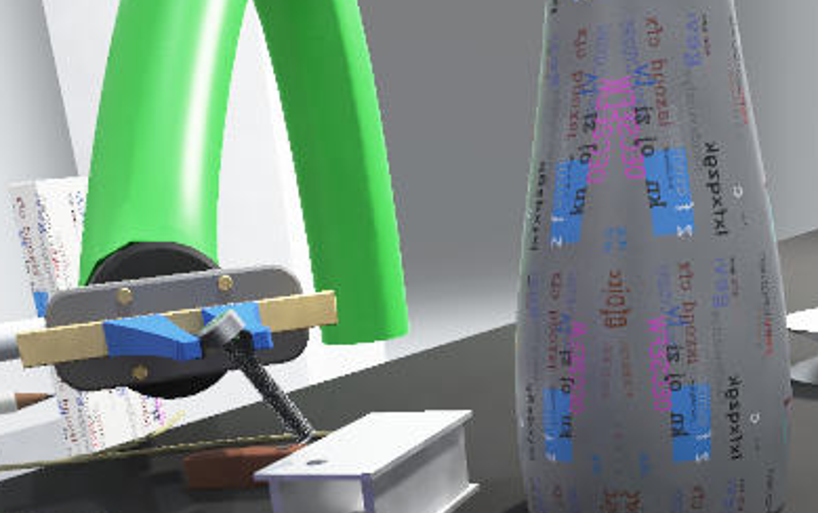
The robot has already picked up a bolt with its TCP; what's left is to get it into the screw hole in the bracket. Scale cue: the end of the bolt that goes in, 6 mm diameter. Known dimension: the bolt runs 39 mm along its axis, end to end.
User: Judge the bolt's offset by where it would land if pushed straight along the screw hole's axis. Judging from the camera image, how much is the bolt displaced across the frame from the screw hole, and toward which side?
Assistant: 1.5 mm toward the left
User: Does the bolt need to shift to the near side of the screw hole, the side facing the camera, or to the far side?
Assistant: near
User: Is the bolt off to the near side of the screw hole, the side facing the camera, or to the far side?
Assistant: far
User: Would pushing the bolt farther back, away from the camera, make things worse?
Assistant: Yes
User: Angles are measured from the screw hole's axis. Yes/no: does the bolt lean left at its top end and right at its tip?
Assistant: yes
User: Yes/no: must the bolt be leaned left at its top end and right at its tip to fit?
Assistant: no
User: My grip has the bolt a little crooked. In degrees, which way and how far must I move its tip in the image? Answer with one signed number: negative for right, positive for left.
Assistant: 30°
